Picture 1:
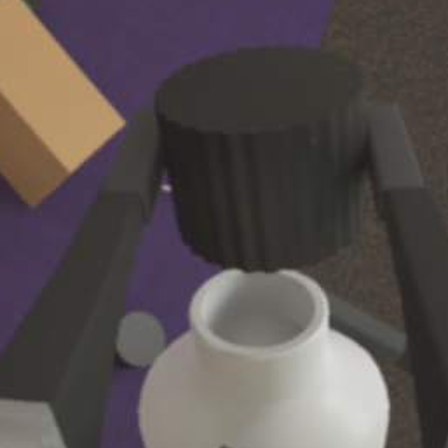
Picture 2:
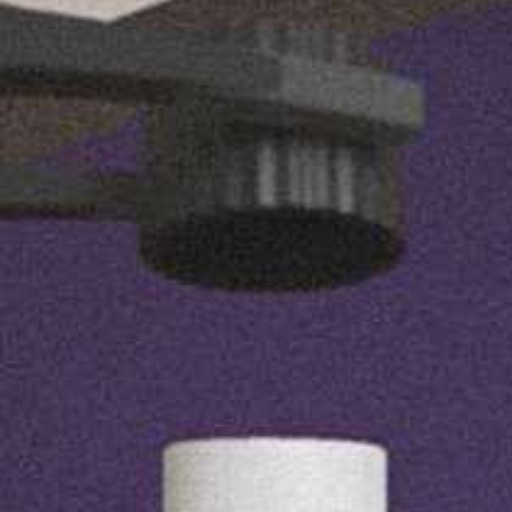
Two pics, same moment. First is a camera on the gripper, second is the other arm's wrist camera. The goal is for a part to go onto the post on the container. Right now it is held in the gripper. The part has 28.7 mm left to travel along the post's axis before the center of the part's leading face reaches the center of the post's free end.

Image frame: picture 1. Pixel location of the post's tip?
(258, 306)

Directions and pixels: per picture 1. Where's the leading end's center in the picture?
(272, 212)

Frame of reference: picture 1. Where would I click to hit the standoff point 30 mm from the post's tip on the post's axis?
(253, 200)

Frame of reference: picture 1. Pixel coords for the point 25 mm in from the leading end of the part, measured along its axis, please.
(260, 103)

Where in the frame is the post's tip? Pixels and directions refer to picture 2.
(275, 448)

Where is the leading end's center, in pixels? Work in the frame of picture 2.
(272, 254)

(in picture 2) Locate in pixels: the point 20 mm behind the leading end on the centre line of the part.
(271, 135)

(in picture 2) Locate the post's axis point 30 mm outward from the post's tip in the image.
(277, 254)

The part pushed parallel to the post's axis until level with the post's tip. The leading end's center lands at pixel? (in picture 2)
(269, 446)

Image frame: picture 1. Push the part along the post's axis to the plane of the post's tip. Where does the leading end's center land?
(274, 313)

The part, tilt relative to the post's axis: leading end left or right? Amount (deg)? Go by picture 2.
Right, 1°

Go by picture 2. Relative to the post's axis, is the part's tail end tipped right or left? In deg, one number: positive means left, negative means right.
1

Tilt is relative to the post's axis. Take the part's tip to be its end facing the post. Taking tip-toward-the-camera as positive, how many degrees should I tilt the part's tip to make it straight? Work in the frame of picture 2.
-4 degrees

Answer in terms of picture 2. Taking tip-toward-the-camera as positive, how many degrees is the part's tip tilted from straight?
4 degrees

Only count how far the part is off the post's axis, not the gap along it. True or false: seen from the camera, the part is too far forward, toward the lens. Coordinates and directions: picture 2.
True
